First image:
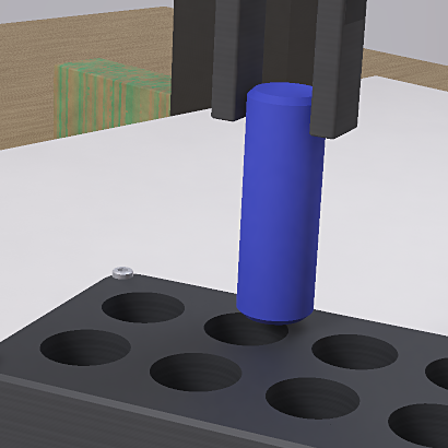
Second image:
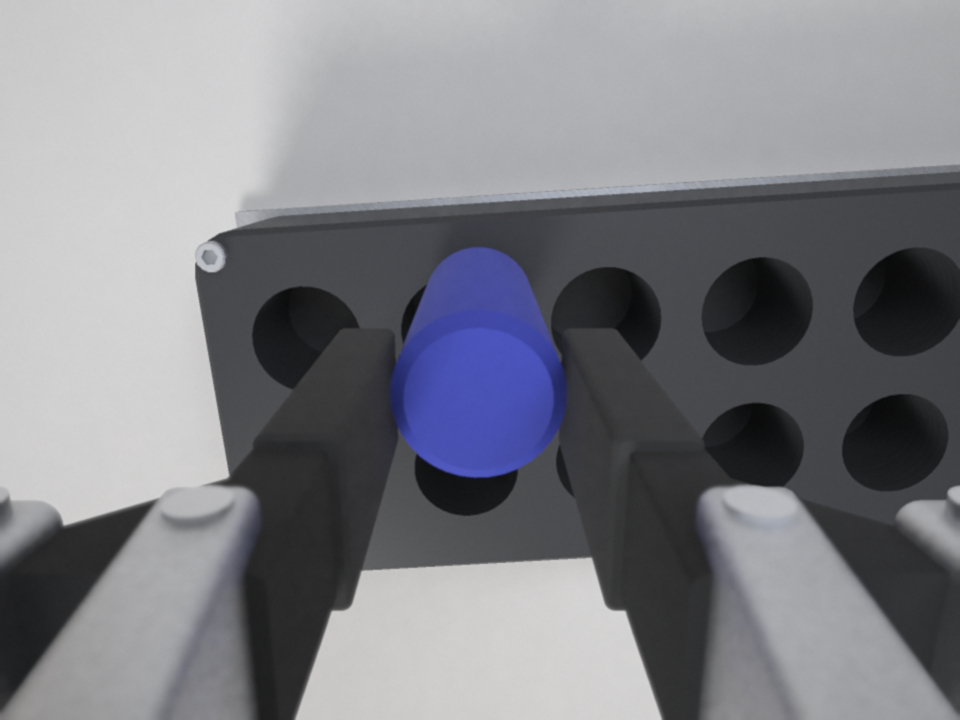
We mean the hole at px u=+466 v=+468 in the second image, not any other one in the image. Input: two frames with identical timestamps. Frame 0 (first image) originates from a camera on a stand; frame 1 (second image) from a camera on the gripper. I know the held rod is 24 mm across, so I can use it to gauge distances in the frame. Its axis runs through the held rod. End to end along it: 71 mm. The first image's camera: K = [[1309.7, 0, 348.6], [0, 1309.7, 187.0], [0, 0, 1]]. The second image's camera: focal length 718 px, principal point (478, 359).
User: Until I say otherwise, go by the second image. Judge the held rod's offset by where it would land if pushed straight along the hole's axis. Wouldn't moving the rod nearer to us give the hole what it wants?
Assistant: No

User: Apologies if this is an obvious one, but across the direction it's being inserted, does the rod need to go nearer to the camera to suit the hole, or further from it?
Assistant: further

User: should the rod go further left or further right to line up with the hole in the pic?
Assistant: further left

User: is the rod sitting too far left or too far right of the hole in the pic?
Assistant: too far right

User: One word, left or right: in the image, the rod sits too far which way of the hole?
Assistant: right
